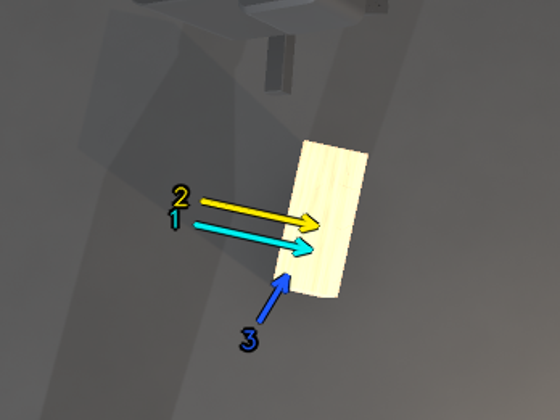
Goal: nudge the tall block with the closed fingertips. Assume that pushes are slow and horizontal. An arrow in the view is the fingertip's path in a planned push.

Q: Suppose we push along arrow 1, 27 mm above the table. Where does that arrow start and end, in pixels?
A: From (196, 224) to (309, 249)

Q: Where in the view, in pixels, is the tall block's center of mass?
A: (314, 227)

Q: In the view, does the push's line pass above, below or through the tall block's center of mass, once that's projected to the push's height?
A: Below it

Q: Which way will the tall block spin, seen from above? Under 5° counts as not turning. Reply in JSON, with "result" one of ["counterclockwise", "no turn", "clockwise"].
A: {"result": "counterclockwise"}
